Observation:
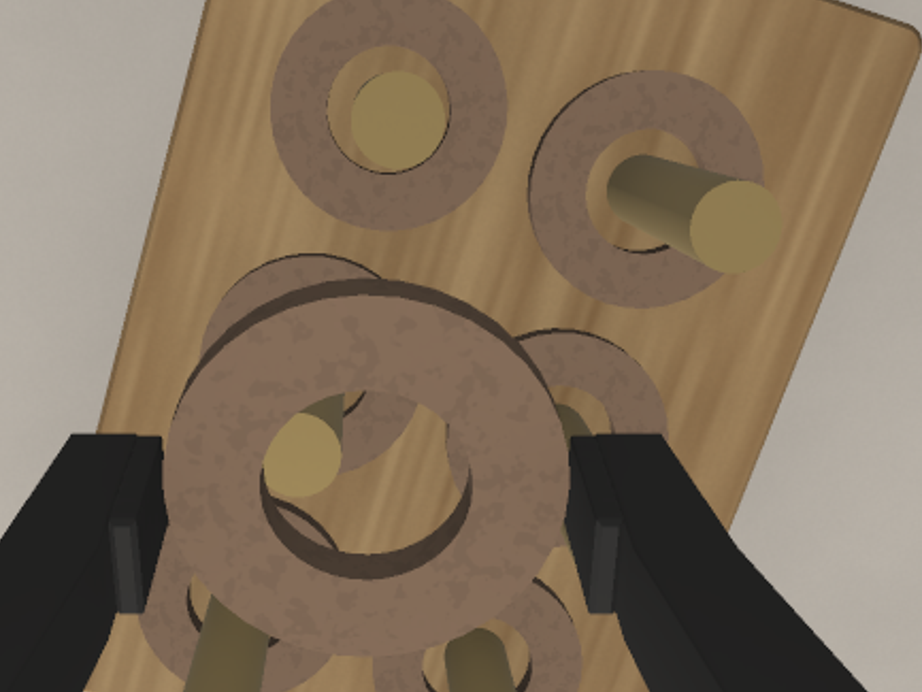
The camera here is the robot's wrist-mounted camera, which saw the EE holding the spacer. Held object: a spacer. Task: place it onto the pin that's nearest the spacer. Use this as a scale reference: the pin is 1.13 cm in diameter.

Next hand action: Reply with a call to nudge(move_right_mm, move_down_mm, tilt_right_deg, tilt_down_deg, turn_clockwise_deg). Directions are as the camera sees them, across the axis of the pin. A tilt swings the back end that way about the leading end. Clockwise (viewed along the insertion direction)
nudge(-8.7, 11.1, 0, -11, 0)

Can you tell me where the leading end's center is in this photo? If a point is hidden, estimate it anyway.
[366, 465]

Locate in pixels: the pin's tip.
[297, 455]

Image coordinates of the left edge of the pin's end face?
[253, 455]

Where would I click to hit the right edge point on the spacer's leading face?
[562, 465]

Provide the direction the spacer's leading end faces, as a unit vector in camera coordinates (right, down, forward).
[0.00, -0.46, 0.89]

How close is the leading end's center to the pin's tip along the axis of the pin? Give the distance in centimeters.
4.3 cm

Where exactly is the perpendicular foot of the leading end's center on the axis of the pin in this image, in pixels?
[277, 573]

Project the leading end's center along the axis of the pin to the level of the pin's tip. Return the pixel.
[364, 371]
